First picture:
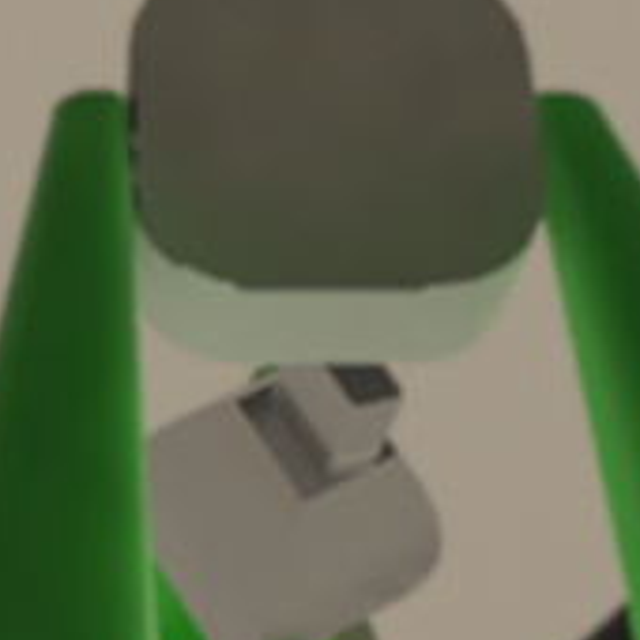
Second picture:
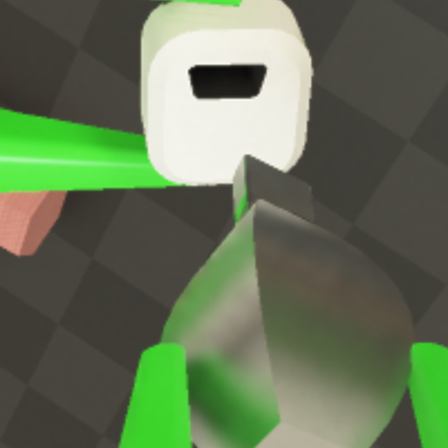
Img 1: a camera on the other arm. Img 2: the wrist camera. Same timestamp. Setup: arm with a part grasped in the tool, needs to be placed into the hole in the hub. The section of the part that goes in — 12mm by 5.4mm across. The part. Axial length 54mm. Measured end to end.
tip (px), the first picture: [347, 355]
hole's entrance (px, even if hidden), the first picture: [397, 226]
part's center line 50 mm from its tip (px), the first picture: [251, 583]
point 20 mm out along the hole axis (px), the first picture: [364, 331]
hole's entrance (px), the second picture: [227, 81]
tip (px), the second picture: [268, 180]
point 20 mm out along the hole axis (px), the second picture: [245, 145]
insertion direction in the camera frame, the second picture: [-0.11, -0.61, 0.78]
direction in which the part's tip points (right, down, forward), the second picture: [-0.01, -0.68, 0.73]
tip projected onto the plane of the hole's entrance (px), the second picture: [239, 82]
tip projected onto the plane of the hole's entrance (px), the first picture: [393, 203]
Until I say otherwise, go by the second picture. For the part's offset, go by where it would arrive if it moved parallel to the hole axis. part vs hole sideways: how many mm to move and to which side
1.9 mm, left
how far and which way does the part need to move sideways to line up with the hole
1.9 mm left
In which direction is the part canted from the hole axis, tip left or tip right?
right
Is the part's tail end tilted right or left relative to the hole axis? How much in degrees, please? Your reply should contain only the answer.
left, 7 deg
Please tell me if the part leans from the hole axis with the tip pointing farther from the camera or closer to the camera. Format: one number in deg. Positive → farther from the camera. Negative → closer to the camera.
-3
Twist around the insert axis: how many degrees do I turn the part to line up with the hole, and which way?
30°, counterclockwise
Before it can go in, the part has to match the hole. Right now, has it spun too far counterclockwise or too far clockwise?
clockwise
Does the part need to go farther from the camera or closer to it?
Closer to the camera, by 0.7 mm.
